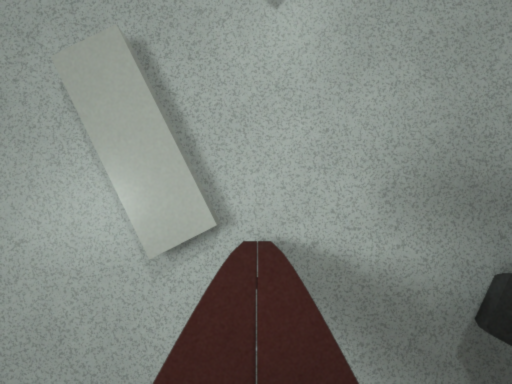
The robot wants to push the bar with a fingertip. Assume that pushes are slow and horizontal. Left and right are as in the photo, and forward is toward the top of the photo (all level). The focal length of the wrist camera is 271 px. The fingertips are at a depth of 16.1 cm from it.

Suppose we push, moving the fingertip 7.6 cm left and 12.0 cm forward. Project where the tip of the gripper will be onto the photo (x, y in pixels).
[133, 46]

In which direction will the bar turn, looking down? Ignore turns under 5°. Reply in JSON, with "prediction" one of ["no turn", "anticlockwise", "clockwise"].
{"prediction": "no turn"}

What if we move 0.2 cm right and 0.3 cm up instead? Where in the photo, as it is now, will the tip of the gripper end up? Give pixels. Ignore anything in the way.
[260, 245]

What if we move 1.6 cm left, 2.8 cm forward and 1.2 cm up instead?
[228, 197]

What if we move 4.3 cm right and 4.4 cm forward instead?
[328, 170]
